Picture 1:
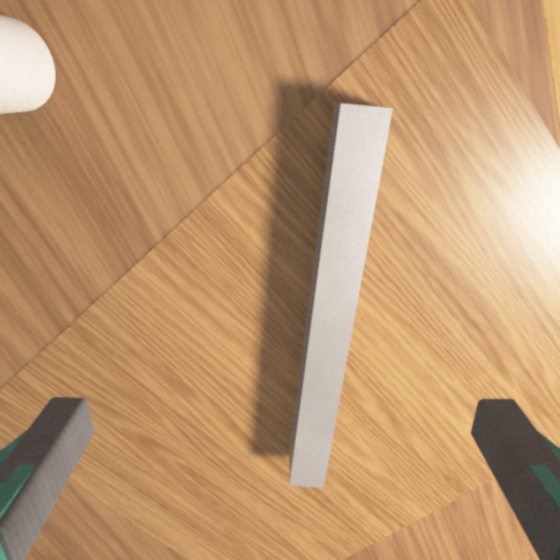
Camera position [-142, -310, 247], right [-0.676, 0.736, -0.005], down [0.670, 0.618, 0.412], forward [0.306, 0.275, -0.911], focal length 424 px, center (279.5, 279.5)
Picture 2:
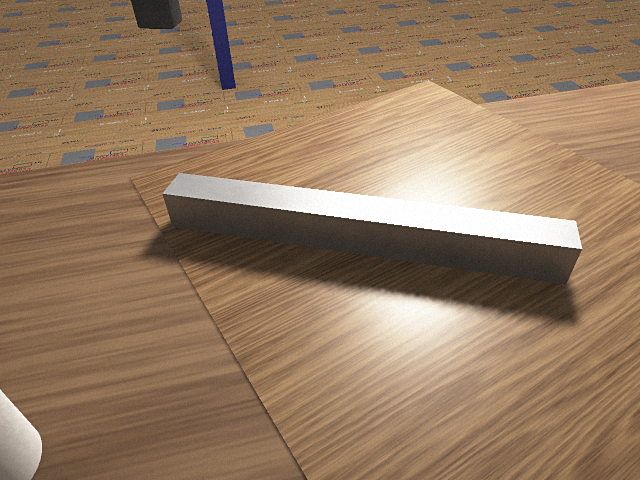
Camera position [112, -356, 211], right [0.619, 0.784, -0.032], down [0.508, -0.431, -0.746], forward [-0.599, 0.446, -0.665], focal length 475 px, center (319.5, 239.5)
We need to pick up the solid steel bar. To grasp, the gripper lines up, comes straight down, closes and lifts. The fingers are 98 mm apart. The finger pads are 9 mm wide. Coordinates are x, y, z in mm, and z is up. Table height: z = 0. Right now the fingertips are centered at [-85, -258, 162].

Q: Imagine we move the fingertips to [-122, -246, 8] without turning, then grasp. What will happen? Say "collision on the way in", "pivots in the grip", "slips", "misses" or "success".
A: pivots in the grip

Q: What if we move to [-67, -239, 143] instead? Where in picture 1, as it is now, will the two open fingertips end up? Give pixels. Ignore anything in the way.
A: [135, 438] and [438, 439]
